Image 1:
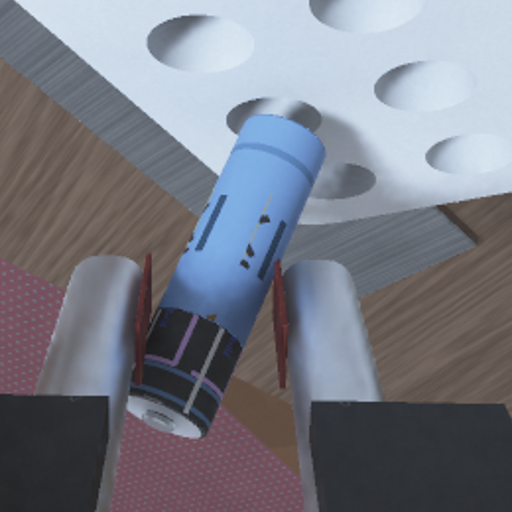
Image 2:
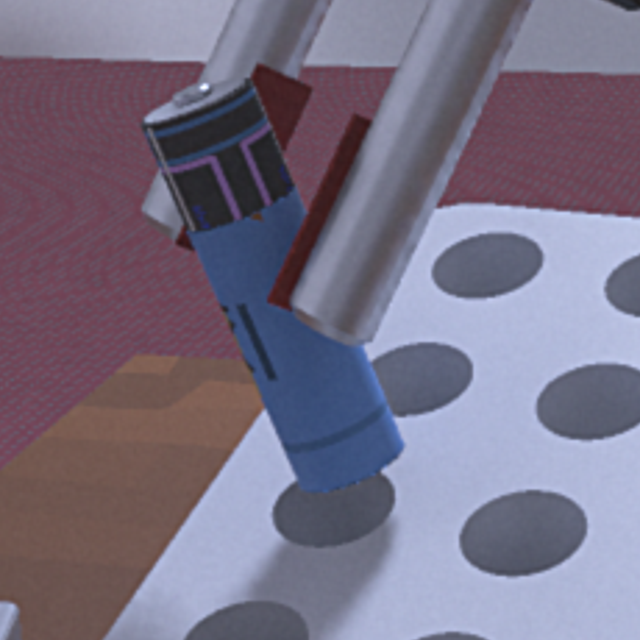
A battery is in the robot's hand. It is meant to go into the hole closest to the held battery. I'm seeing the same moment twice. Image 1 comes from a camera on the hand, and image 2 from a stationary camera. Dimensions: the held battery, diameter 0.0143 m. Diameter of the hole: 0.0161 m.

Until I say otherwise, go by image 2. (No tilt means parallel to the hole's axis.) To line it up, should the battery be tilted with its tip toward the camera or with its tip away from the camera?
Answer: Tilt it 20° with its tip away from the camera.
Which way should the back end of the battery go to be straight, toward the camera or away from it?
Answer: Toward the camera, by 20°.
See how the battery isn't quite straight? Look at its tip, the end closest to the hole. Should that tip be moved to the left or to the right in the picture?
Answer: Left
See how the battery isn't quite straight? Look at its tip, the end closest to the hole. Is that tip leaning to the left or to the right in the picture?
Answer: Right
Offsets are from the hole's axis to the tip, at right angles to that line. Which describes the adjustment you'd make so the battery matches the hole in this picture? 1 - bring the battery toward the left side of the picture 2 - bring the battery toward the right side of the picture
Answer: 1
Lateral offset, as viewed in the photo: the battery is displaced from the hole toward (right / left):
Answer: Right
